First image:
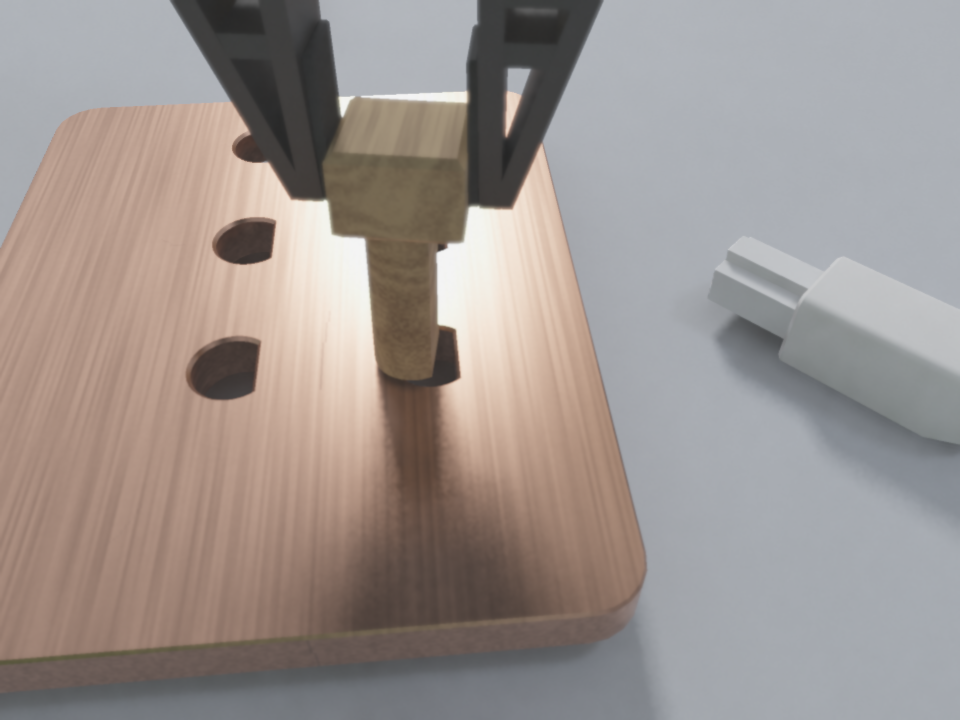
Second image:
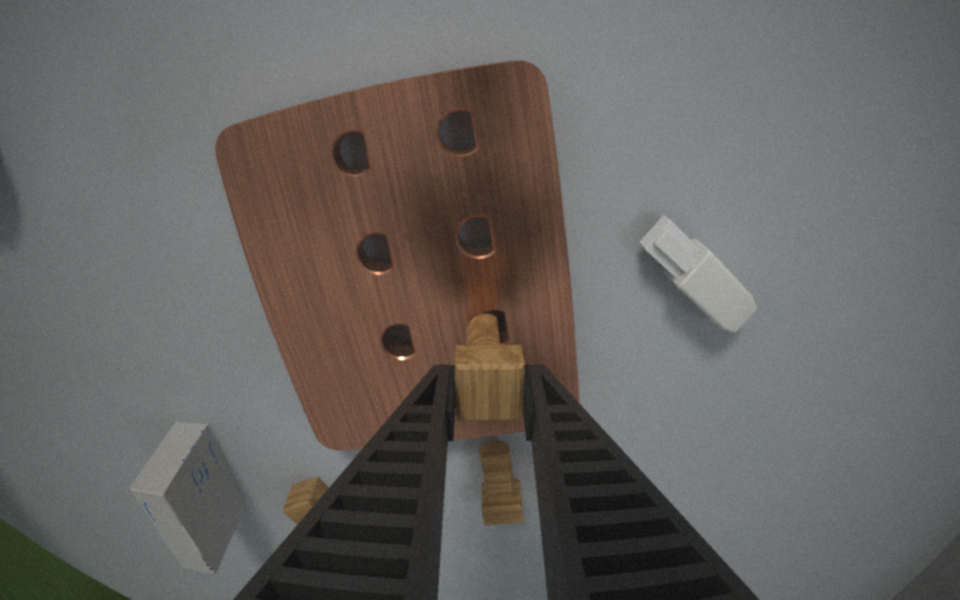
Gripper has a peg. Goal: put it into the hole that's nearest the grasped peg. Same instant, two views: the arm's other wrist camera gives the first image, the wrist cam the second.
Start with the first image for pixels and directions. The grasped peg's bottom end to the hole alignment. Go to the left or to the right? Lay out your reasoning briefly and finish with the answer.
Tip at (413, 353), hole at (432, 354)
Gap along the axis ≈ 0.6 mm
Pushed straight in, it lands at (413, 356)
Its miss has a component of 18.6 px to the left
Scale that way ≈ 6.83 px/mm
Offset = 18.6 / 6.83 = 2.7 mm
Final answer: right
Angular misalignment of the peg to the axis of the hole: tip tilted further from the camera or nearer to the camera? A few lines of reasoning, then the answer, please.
If it were straight, the peg would be seen about 44° from end-on
It's seen about 48° from end-on
Its tail end leans 48 - 44 = 4° further from the camera, so its tip points nearer to the camera
Final answer: nearer
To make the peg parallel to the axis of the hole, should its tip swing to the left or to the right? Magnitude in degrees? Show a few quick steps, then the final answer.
Tip at (413, 353)
30 mm back along its center line: (405, 170)
If it were straight, that would be at (399, 180)
The difference has a component of 6.8 px to the right
At about 8.3 px/mm, that's 6.8 / 8.3 = 0.8 mm
Its tail end leans asin(0.8 / 30) = 2° that way, so its tip points to the left
Final answer: right, 2°
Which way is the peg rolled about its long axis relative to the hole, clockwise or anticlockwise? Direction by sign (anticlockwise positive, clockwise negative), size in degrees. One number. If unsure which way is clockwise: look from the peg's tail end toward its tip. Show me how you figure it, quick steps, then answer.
Across its tip, its midline runs from (383, 351) to (443, 355)
Matched to the hole, that would run from (382, 354) to (443, 351)
So it's rolled about 9° clockwise
Final answer: -9
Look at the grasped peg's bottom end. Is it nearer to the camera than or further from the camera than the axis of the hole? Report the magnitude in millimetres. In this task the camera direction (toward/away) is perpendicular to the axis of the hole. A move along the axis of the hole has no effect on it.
nearer, 0.1 mm
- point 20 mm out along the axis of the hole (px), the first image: (425, 248)
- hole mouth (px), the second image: (494, 328)
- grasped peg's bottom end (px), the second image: (485, 331)
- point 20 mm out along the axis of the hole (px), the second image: (496, 365)
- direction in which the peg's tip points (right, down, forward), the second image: [-0.02, -0.36, 0.93]
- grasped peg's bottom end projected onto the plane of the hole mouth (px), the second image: (485, 330)
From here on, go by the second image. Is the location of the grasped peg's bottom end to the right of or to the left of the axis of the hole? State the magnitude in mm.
left, 2.7 mm
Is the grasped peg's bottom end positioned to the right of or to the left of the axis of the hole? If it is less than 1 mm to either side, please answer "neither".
left
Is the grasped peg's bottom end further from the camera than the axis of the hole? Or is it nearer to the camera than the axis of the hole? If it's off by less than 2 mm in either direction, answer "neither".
neither
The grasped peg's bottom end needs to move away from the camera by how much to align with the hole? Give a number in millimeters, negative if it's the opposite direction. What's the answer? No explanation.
-0.4
